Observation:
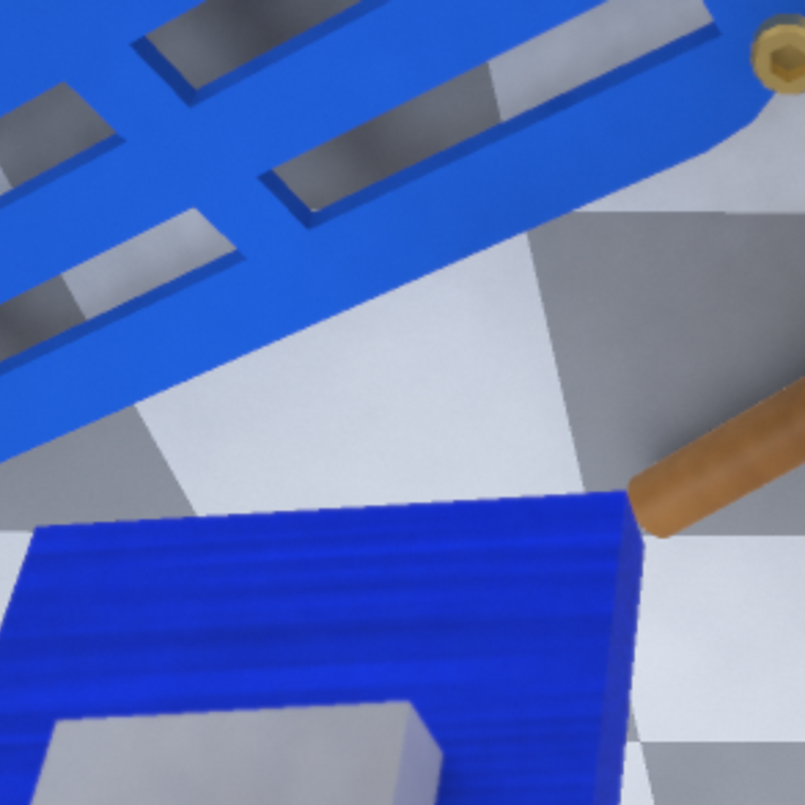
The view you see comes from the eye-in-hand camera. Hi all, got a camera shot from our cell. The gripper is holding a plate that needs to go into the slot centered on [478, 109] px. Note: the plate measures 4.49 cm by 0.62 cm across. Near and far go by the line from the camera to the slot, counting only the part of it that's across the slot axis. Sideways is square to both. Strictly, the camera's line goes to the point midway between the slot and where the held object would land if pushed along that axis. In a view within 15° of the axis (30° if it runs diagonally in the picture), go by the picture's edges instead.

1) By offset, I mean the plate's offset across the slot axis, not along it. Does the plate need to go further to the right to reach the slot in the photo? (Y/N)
Y
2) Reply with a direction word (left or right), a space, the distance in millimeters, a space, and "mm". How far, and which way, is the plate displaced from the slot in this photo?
left 3.7 mm
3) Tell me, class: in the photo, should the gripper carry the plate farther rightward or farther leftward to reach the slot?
It should carry it farther rightward.
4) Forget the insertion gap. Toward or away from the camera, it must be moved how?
Toward the camera
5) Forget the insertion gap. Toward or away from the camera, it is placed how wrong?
Too far away from the camera
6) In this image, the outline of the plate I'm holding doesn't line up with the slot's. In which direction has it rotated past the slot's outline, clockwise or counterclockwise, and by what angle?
Clockwise, 20.3°.
